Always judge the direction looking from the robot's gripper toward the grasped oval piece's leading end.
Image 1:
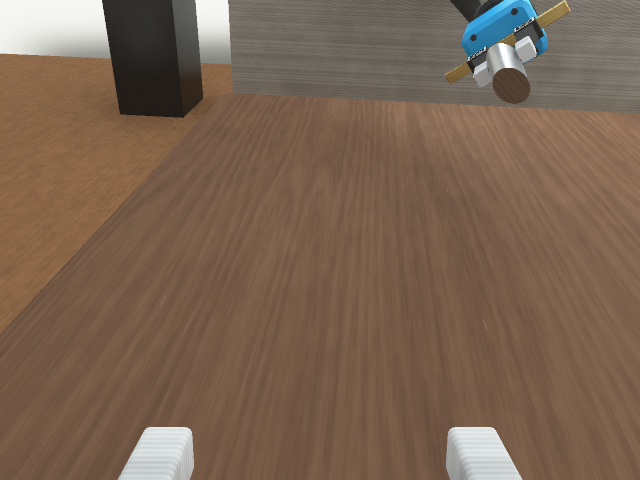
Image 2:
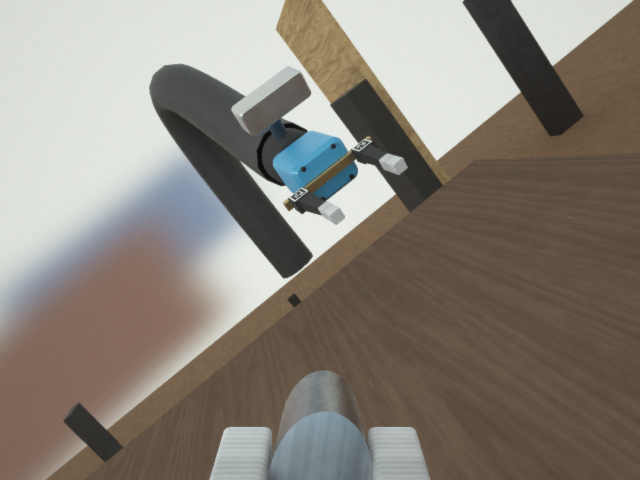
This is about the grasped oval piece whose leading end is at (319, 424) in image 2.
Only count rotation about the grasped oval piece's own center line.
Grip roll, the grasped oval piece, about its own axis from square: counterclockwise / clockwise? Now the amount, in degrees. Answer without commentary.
clockwise, 8 deg
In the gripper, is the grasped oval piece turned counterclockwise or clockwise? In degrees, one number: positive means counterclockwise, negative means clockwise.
-8
